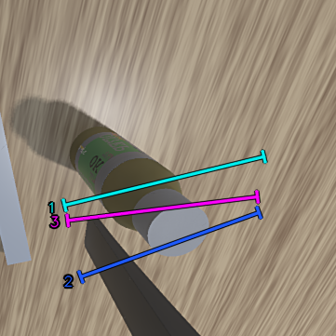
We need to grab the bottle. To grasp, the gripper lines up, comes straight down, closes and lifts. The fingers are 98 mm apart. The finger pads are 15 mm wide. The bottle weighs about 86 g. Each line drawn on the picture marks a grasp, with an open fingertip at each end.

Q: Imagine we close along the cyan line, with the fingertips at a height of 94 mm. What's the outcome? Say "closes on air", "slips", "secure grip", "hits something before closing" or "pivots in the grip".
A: slips
